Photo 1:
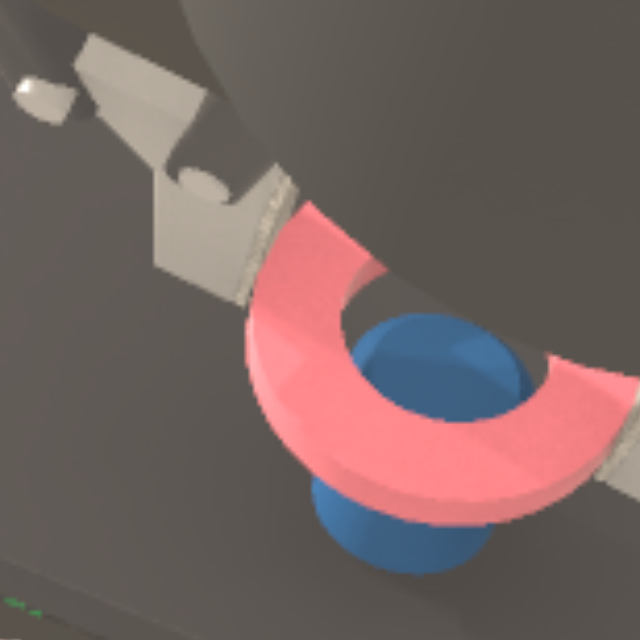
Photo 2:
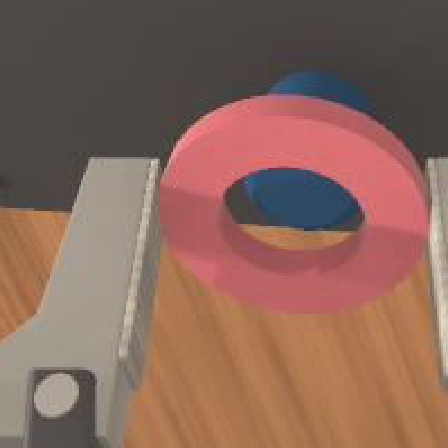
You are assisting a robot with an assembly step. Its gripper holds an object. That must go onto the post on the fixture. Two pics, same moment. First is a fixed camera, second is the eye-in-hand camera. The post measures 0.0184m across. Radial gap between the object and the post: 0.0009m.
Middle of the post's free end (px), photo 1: (446, 375)
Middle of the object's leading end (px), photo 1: (441, 355)
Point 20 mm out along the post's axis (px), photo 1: (493, 236)
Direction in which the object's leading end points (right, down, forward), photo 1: [-0.24, 0.51, 0.82]
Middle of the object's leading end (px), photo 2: (295, 199)
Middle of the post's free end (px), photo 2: (304, 186)
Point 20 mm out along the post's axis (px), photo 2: (286, 279)
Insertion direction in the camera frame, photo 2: [0.10, -0.43, 0.90]
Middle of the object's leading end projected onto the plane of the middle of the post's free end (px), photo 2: (297, 188)
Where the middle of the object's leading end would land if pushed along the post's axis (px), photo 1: (435, 373)

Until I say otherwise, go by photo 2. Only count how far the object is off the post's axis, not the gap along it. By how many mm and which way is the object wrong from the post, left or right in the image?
1 mm left

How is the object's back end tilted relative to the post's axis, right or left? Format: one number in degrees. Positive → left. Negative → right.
-1

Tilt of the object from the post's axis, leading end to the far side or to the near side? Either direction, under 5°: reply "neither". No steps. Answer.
Near side

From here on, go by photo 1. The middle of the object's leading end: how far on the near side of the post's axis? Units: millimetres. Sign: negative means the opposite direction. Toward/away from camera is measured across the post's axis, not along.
0

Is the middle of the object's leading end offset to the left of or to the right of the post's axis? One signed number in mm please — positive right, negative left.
-1
